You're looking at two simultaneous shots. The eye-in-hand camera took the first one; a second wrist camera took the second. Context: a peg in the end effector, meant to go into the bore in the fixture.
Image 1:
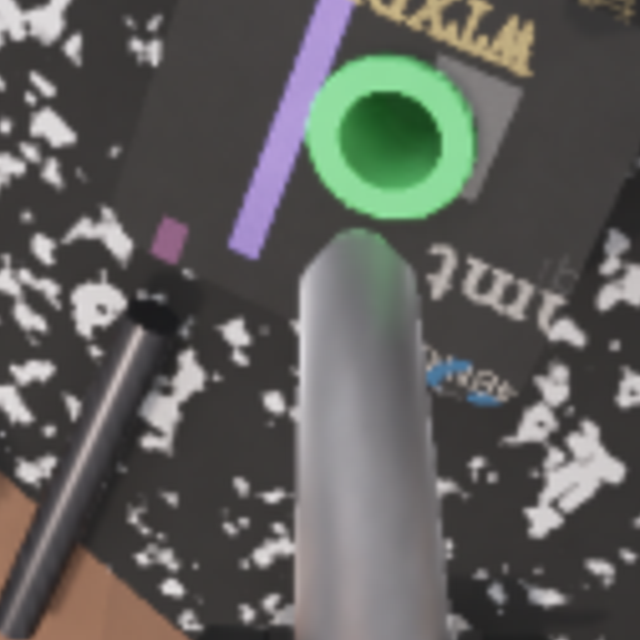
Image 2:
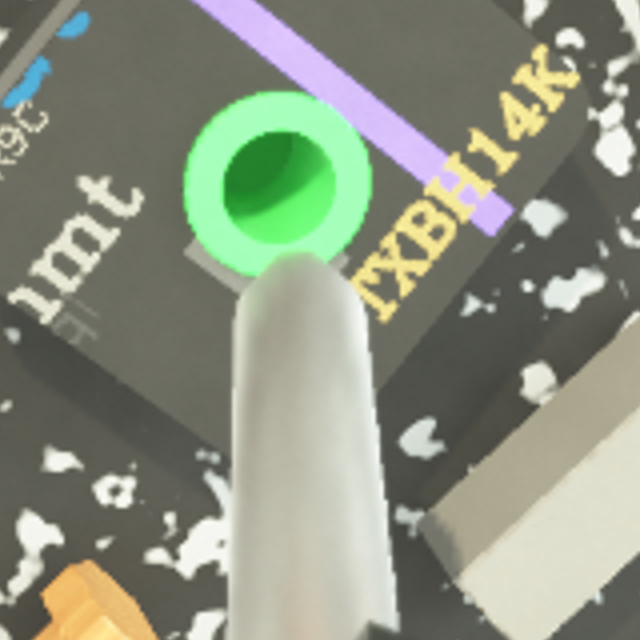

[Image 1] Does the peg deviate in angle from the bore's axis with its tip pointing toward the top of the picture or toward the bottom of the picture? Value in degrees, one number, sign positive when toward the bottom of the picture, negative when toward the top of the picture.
-6

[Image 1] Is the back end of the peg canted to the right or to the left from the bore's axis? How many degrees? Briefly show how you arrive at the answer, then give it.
Tip at (357, 256)
50 mm back along its center line: (368, 544)
If it were straight, that would be at (211, 485)
The difference has a component of 152.0 px to the right
At about 11.02 px/mm, that's 152.0 / 11.02 = 13.8 mm
Its back end leans asin(13.8 / 50) = 16° that way, so its tip points to the left
=> right, 16°

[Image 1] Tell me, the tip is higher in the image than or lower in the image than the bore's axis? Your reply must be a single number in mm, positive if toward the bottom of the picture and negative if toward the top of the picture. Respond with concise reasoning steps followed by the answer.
Tip at (357, 256), bore at (389, 141)
Gap along the axis ≈ 29.3 mm
Pushed straight in, it lands at (413, 166)
Its miss has a component of 22.7 px toward the bottom of the picture
Scale that way ≈ 6.99 px/mm
Offset = 22.7 / 6.99 = 3.2 mm
=> 3.2
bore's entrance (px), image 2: (279, 187)
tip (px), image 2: (298, 279)
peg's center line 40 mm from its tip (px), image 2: (308, 533)
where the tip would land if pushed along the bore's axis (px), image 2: (245, 205)

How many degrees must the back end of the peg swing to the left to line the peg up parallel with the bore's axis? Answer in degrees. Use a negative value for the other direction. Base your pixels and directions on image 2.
-11

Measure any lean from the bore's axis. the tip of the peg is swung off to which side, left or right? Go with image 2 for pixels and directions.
right

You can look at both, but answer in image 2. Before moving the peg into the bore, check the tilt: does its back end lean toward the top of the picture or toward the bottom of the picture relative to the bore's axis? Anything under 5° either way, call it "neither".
down
